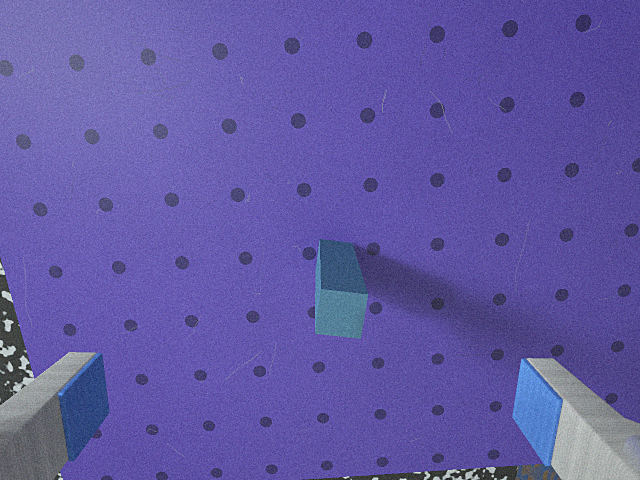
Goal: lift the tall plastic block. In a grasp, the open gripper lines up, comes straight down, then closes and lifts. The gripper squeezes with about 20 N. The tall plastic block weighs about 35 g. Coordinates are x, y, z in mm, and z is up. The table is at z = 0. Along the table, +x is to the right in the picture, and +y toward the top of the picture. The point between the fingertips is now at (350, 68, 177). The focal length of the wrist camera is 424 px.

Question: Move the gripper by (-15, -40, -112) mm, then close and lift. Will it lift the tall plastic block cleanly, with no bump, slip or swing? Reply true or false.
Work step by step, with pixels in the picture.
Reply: Open fingertips: (193, 322) and (375, 325)
Their height above the table: 65 mm
Way in: clear.
The fingers overlap it by 21 mm from their tips.
They only catch its edge, so the first finger pushes it aside.
Answer: false

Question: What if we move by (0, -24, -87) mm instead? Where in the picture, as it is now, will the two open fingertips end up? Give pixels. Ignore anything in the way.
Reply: (209, 315) and (419, 318)

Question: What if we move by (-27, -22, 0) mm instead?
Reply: (1, 465) and (390, 469)
